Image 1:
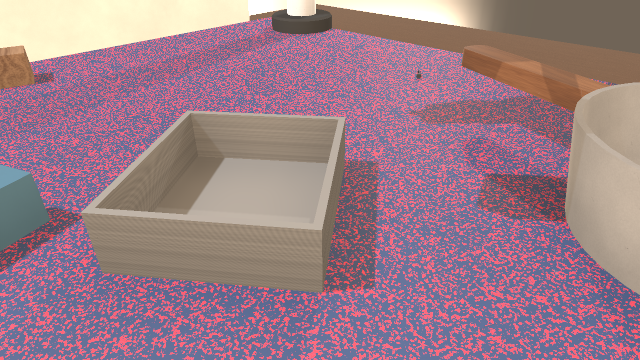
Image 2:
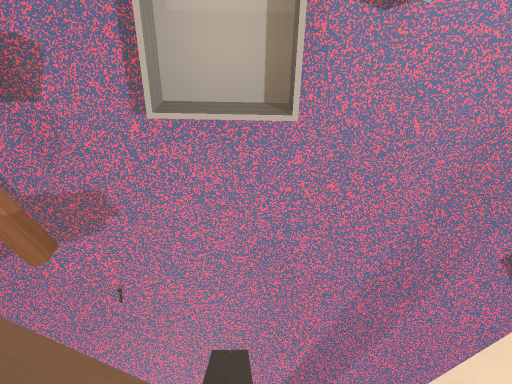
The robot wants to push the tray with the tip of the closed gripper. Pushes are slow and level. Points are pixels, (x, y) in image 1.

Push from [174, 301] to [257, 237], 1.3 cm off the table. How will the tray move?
It slides, and turns counterclockwise by about 10° (seen from above).
